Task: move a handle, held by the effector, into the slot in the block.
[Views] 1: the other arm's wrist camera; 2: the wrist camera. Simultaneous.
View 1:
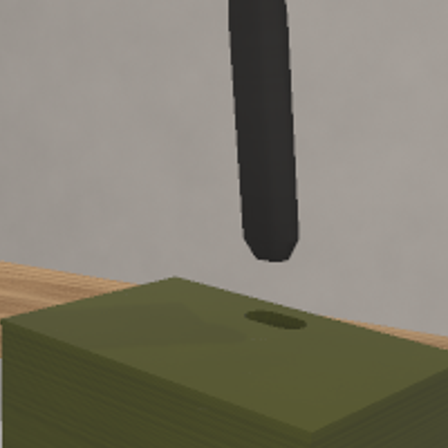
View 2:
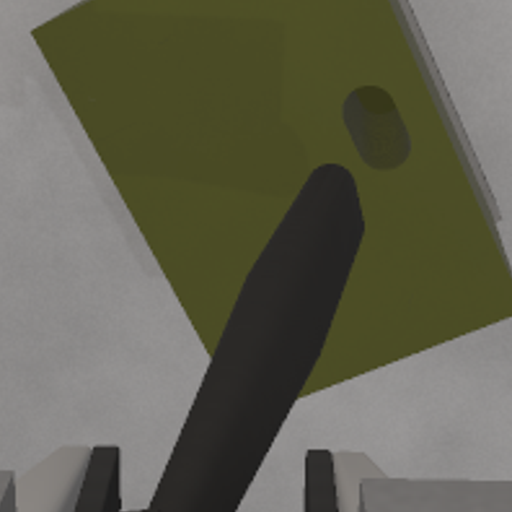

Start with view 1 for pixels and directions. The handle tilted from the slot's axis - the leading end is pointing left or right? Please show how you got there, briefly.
Leading end at (272, 258)
30 mm back along its center line: (262, 100)
If it were straight, that would be at (283, 99)
The difference has a component of 20.6 px left
At about 5.45 px/mm, that's 20.6 / 5.45 = 3.8 mm
Its rear end leans asin(3.8 / 30) = 7° that way, so its leading end points right
Final answer: Right
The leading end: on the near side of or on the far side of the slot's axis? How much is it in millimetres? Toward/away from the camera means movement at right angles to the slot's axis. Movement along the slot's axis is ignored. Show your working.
View 1: leading end at (272, 258), slot at (275, 319)
View 2: leading end at (339, 199), slot at (376, 128)
Let g be the gap along the axis, d the offset away from view 1's camera, and s the offset to the right in view 1
s ≈ -1.6 mm
In view 1 it looks 11.7 mm out along the axis: 0.96 g + 0.29 d = 11.7
In view 2 it looks 9.8 mm out along the axis: 0.27 g - 0.81 d + 0.53 s = 9.8
Solving: g = 14.7 mm, d = -8.3 mm
Final answer: Near side, 8.3 mm
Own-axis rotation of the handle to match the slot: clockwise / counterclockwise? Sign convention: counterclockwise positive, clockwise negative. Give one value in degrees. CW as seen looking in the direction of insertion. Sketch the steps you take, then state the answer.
Across its leading end, its midline runs from (263, 260) to (280, 256)
Matched to the slot, that would run from (265, 260) to (278, 255)
So it's rolled about 12° clockwise
Final answer: 12
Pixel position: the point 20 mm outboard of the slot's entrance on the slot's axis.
(282, 223)
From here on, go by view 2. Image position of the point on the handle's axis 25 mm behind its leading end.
(312, 255)
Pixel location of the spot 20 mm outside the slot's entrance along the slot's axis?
(378, 167)
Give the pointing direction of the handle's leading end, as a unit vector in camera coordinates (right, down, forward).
[0.19, -0.29, 0.94]
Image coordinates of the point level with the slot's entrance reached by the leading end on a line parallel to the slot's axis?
(341, 168)
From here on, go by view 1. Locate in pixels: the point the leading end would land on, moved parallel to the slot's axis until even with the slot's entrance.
(266, 331)
